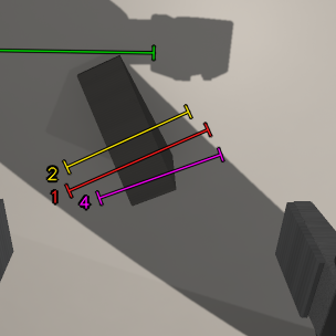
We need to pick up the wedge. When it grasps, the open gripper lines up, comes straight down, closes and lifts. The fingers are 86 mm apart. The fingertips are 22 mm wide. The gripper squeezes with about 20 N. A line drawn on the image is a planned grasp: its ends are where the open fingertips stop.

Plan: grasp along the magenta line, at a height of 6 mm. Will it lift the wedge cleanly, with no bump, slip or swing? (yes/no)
yes
